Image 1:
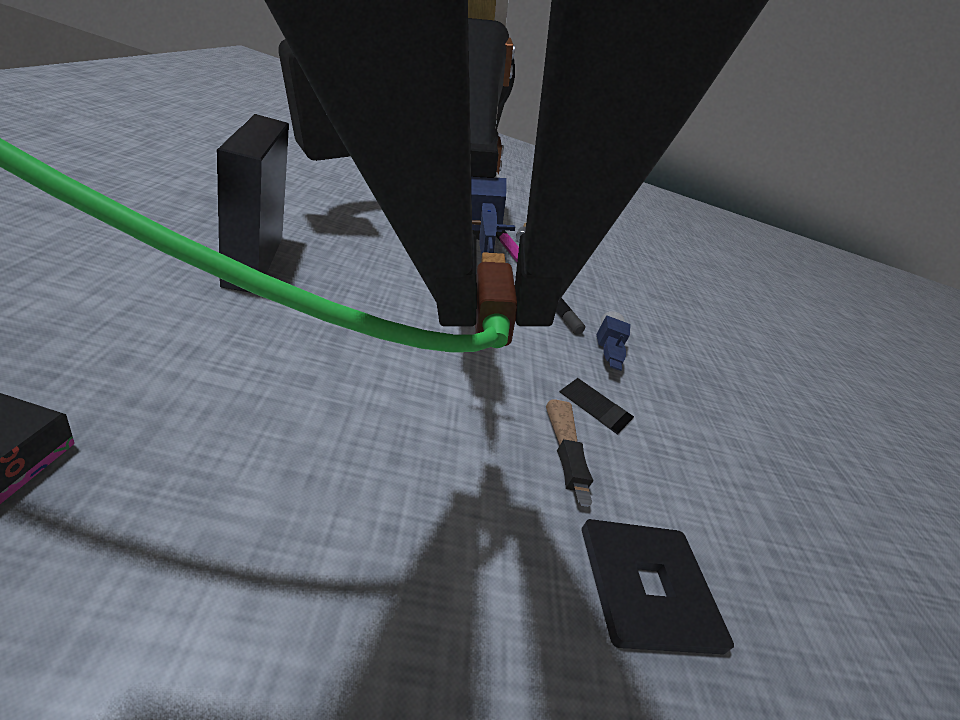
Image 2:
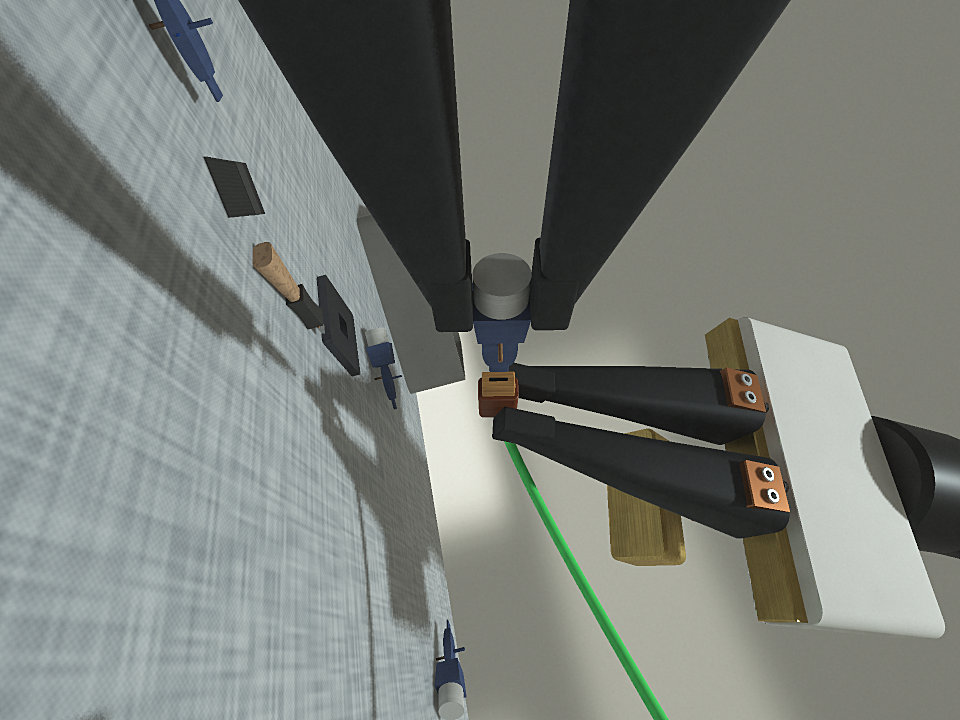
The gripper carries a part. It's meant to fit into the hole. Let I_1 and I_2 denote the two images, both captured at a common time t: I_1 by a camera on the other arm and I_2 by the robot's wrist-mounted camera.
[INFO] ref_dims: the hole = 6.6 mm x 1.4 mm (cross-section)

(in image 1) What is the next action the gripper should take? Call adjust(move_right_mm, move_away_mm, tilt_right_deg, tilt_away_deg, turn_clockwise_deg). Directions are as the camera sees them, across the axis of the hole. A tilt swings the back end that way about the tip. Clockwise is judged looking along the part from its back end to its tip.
adjust(0.0, 0.0, 0, 0, 0)

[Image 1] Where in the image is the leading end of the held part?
(490, 257)

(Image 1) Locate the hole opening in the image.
(491, 270)

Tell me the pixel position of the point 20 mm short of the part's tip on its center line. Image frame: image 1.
(487, 224)

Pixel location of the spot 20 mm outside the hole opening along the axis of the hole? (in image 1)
(488, 234)

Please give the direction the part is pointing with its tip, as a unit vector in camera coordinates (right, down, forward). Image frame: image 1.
[0.03, 0.68, -0.73]

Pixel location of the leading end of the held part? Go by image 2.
(498, 370)

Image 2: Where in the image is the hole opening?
(498, 379)

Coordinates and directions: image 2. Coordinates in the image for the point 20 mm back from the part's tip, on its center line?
(499, 339)

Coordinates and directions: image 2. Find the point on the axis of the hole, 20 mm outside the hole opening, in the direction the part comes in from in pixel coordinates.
(499, 350)

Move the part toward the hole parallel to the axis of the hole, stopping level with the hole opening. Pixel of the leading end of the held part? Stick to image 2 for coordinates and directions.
(498, 379)

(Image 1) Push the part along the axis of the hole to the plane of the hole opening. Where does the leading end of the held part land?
(491, 270)

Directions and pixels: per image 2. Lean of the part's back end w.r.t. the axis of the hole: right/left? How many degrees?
0°

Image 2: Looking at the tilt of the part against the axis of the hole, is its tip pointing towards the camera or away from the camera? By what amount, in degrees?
0°
